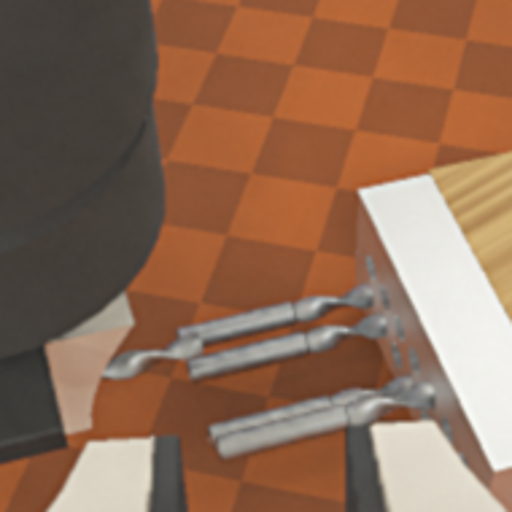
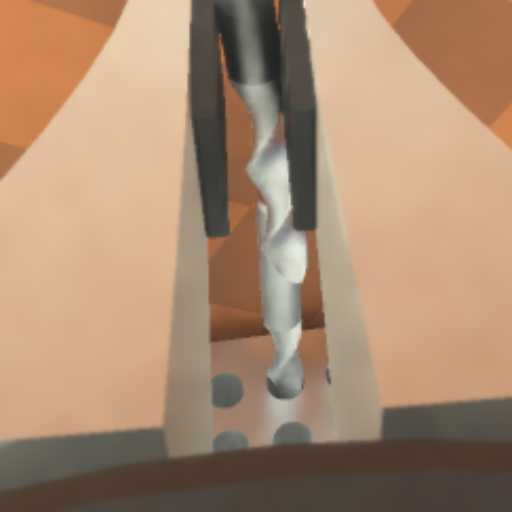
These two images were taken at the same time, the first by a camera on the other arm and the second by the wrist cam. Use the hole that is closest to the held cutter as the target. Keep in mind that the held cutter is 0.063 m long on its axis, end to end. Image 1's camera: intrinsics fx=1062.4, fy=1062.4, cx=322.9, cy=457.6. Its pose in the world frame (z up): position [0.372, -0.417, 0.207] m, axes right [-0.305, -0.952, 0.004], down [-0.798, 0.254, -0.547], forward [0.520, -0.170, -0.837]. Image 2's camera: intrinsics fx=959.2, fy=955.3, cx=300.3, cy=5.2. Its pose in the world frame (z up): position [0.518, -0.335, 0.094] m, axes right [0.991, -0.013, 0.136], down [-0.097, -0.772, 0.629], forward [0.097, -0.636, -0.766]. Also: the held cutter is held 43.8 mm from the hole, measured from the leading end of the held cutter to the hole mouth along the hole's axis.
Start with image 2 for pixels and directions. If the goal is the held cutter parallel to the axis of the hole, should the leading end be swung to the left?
Yes
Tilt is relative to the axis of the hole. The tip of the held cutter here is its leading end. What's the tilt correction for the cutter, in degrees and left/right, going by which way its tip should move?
4.2° left
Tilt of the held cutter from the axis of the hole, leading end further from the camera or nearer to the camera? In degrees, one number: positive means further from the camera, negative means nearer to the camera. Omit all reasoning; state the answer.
0.2
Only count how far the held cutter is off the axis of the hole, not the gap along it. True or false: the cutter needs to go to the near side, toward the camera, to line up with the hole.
True
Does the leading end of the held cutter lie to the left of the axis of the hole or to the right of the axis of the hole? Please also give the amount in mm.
0 mm
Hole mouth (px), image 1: (384, 297)
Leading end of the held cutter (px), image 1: (200, 343)
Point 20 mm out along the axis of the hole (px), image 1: (301, 317)
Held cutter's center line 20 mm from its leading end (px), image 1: (114, 370)
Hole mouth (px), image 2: (293, 440)
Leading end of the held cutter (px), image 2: (287, 267)
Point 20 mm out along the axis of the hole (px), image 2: (290, 372)
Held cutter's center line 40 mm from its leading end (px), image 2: (249, 32)
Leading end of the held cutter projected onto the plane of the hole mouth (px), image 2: (293, 434)
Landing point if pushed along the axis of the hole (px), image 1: (384, 299)
